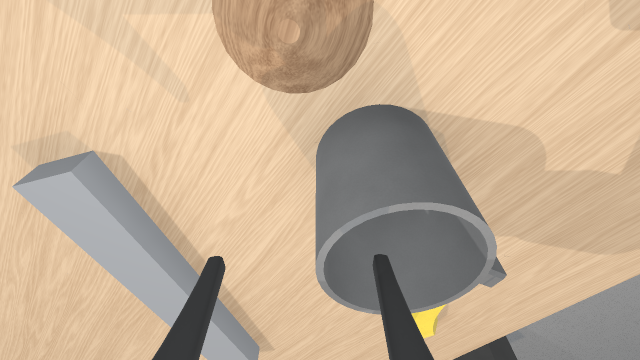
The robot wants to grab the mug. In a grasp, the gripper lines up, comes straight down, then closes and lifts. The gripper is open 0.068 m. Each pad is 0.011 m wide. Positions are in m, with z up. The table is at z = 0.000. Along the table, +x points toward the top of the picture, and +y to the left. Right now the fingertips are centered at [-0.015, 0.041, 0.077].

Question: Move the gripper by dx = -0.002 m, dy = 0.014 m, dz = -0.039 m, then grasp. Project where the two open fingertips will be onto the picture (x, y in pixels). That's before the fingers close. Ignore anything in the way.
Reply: [216, 207] and [337, 205]

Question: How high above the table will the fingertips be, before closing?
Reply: 0.037 m

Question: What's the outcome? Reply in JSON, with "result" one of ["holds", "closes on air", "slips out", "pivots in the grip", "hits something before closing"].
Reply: {"result": "holds"}

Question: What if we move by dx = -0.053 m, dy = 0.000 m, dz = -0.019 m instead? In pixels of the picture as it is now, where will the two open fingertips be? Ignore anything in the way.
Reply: [247, 291] and [359, 290]

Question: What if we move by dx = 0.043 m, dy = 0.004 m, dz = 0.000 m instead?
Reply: [192, 190] and [375, 187]

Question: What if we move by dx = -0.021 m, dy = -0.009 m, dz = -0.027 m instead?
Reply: [258, 247] and [378, 245]

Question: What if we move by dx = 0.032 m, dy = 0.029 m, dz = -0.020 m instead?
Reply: [155, 179] and [308, 177]
